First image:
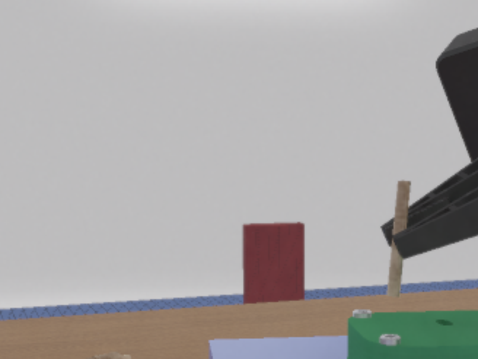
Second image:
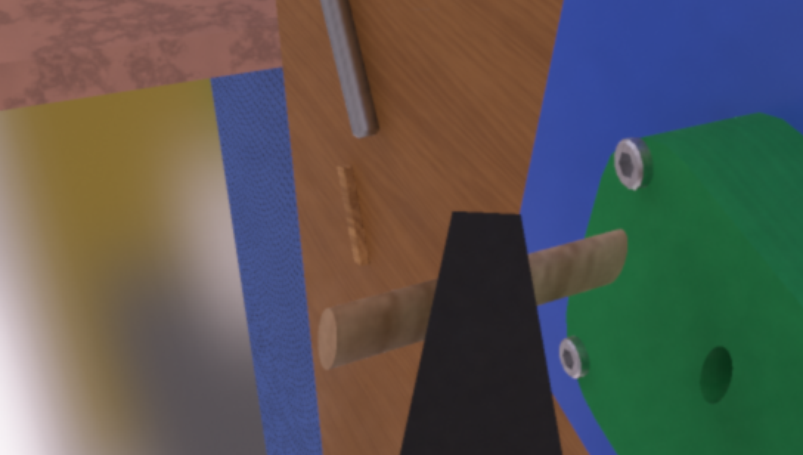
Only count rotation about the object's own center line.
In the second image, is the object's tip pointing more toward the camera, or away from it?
away
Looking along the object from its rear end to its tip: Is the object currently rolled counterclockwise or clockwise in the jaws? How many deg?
1° clockwise
